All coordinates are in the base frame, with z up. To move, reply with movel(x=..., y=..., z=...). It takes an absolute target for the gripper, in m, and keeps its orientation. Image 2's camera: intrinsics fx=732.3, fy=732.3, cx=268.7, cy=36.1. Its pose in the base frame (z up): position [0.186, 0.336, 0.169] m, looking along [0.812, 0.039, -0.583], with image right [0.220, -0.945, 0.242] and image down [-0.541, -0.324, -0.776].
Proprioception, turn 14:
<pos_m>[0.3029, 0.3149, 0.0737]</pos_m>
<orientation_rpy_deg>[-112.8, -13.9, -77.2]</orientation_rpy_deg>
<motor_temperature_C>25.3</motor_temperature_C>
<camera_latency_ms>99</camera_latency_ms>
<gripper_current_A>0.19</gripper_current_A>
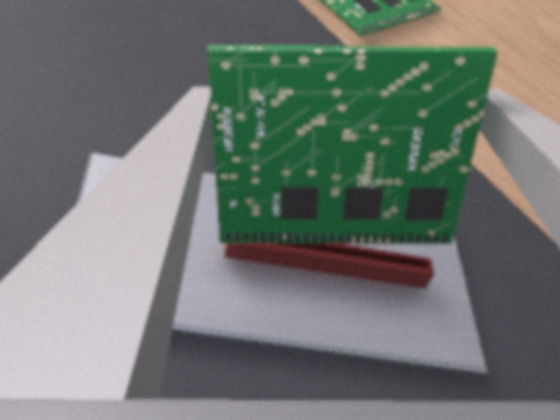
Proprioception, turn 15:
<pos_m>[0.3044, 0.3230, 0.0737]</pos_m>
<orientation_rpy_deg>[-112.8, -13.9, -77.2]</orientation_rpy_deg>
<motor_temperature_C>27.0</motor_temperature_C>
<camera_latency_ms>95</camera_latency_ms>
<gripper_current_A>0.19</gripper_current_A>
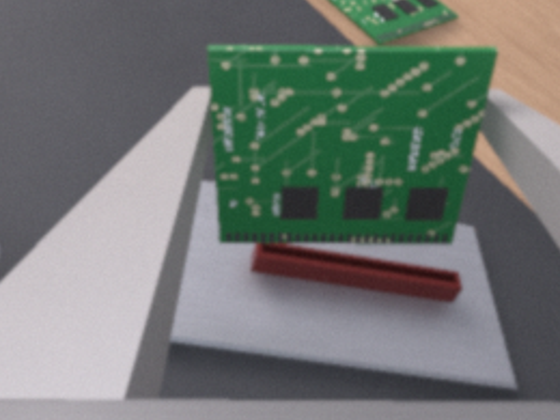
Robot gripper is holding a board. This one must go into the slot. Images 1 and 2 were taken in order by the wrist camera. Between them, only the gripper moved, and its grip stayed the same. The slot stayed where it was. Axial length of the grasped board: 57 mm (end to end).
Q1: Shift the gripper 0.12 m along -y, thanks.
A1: movel(x=0.3044, y=0.2030, z=0.0737)
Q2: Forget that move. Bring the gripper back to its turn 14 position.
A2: movel(x=0.3029, y=0.3149, z=0.0737)
